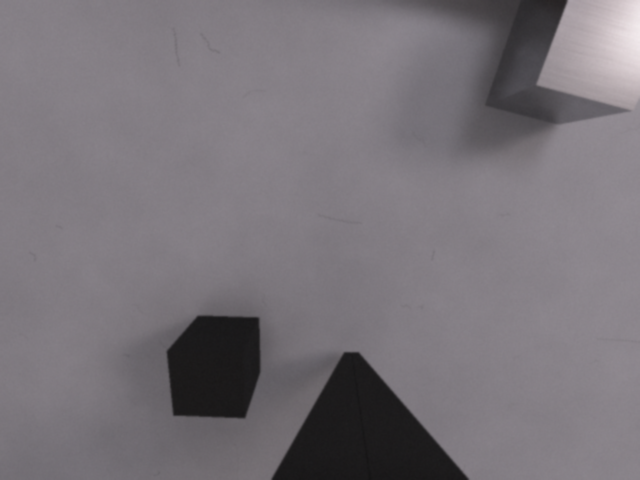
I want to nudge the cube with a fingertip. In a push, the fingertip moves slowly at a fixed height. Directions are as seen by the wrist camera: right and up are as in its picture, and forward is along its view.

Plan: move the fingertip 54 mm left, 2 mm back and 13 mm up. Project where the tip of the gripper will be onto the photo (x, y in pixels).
(231, 327)

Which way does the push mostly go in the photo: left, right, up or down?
left

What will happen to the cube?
It slides, and turns counterclockwise by about 40° (seen from above).

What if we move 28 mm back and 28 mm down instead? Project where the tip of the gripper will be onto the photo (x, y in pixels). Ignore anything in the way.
(360, 463)

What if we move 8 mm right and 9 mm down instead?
(369, 376)

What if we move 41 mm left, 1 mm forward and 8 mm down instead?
(260, 373)
